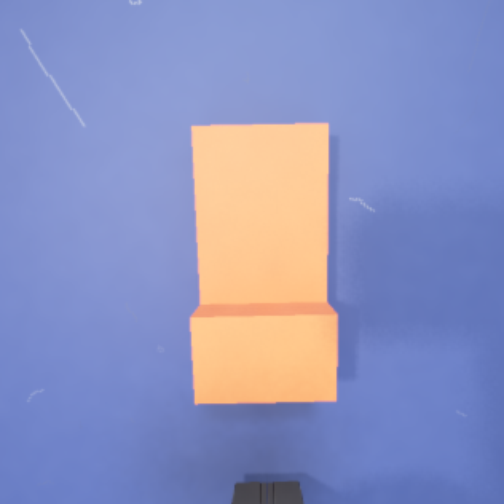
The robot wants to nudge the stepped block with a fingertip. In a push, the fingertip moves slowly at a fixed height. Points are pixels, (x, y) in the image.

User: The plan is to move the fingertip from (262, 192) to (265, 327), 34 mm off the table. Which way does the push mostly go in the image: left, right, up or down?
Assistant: down

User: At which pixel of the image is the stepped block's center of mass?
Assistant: (263, 283)

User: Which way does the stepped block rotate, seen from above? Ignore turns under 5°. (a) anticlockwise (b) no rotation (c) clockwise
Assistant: b
